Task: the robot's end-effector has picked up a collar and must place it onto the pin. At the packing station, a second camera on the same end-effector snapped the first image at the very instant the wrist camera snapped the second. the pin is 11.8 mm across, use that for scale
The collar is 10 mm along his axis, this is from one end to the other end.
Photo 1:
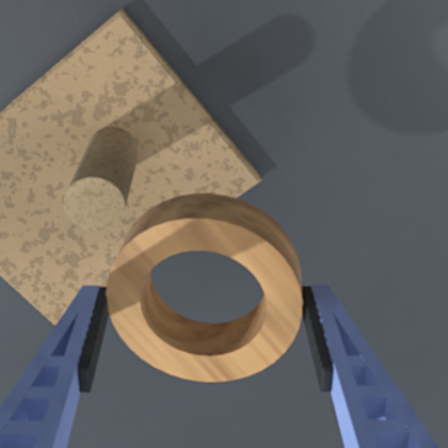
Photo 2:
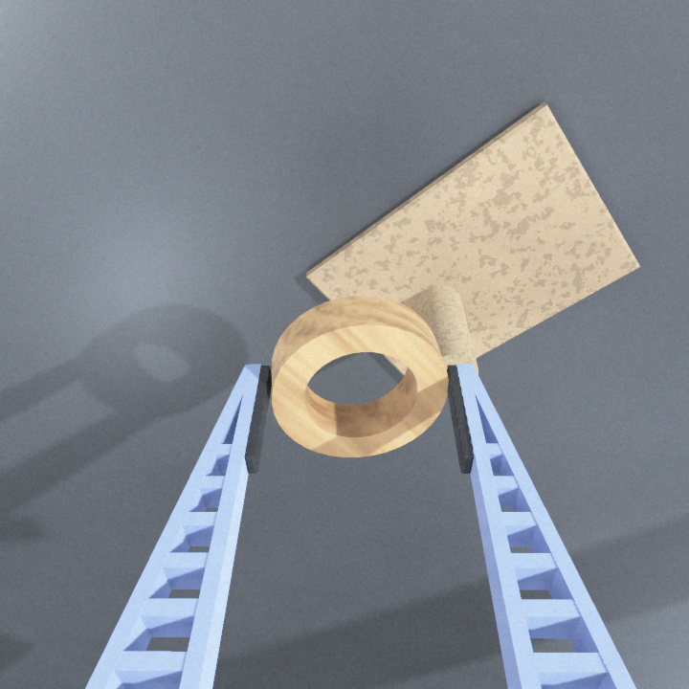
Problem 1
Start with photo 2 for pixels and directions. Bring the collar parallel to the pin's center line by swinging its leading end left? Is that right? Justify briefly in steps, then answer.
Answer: Leading end at (355, 365)
10 mm back along its center line: (361, 398)
If it were straight, that would be at (355, 398)
The difference has a component of 6.1 px right
At about 5.17 px/mm, that's 6.1 / 5.17 = 1.2 mm
Its tail end leans asin(1.2 / 10) = 7° that way, so its leading end points left
So: no

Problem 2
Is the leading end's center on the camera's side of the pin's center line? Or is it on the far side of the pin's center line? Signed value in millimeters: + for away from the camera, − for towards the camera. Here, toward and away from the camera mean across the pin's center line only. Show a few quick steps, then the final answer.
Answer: Photo 2: leading end at (355, 365), pin at (452, 374)
Photo 1: leading end at (208, 274), pin at (94, 205)
Let g be the gap along the axis, d the offset away from photo 2's camera, and s the offset to the right in photo 2
s ≈ -20.6 mm
In photo 2 it looks -5.5 mm out along the axis: 0.67 g + 0.74 d + 0.08 s = -5.5
In photo 1 it looks 5.5 mm out along the axis: 0.47 g - 0.78 d + 0.42 s = 5.5
Solving: g = 8.6 mm, d = -13.0 mm
So: -13.0
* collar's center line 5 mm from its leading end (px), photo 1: (205, 289)
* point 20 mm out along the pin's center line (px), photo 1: (75, 259)
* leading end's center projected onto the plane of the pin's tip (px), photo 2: (355, 339)
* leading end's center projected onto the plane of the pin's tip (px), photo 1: (208, 251)
